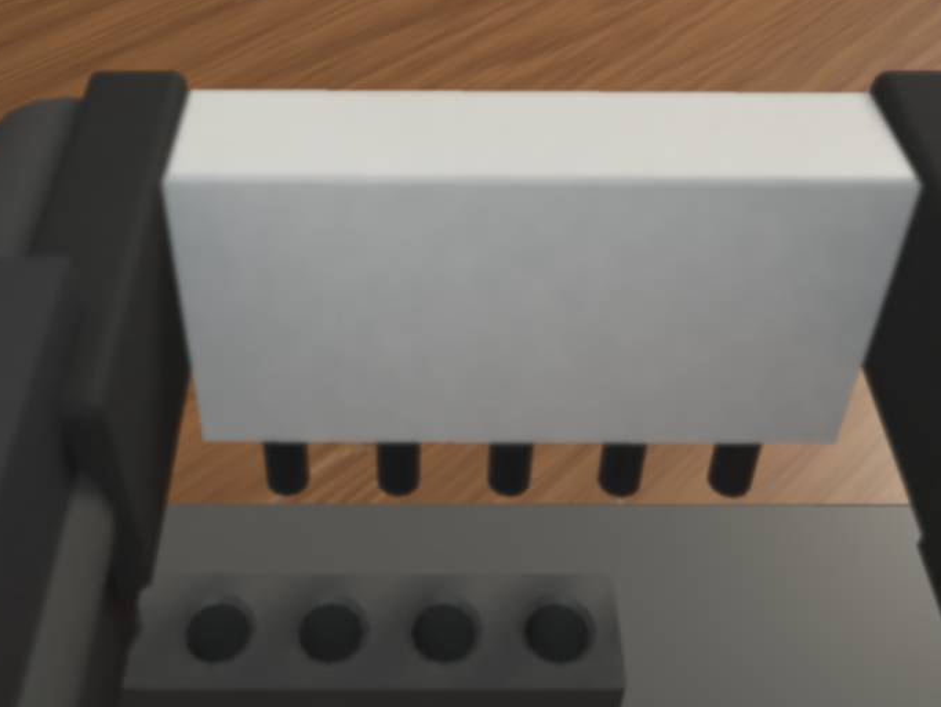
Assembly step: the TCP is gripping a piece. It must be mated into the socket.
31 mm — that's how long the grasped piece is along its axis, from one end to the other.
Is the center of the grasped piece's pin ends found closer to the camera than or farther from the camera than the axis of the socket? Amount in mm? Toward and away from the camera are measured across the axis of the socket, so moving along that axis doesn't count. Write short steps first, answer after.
Leading end at (508, 479), socket at (330, 628)
Gap along the axis ≈ 5.9 mm
Pushed straight in, it lands at (505, 527)
Its miss has a component of 102.1 px farther from the camera
Scale that way ≈ 12.15 px/mm
Offset = 102.1 / 12.15 = 8.4 mm
Answer: 8.4 mm farther

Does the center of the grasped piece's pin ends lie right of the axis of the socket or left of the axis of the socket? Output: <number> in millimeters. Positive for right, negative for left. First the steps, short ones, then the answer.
Leading end at (508, 479), socket at (330, 628)
Gap along the axis ≈ 5.9 mm
Pushed straight in, it lands at (505, 527)
Its miss has a component of 174.4 px right
Scale that way ≈ 13.67 px/mm
Offset = 174.4 / 13.67 = 12.8 mm
Answer: 12.8

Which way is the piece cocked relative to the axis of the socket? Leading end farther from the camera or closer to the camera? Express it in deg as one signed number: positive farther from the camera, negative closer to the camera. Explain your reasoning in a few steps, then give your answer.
Leading end at (508, 479)
30 mm back along its center line: (535, 140)
If it were straight, that would be at (535, 154)
The difference has a component of 14.7 px farther from the camera
At about 10.9 px/mm, that's 14.7 / 10.9 = 1.3 mm
Its top leans asin(1.3 / 30) = 2° that way, so its leading end points closer to the camera
Answer: -2

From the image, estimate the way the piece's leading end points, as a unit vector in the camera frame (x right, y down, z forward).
[-0.01, 0.79, 0.61]
